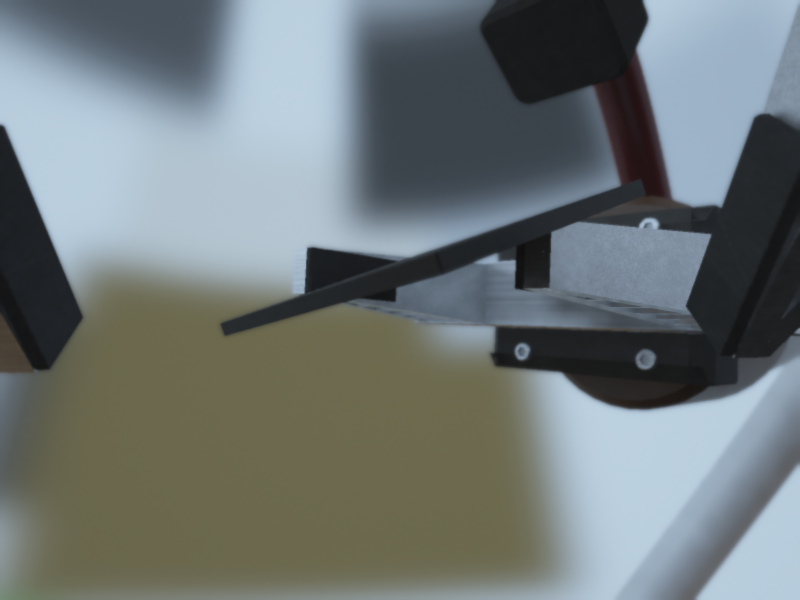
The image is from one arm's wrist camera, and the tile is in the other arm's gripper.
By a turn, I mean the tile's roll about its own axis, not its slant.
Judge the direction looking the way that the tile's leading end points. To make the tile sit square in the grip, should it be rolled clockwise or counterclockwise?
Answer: counterclockwise

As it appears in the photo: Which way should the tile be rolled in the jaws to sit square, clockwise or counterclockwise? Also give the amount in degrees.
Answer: 10.4° clockwise
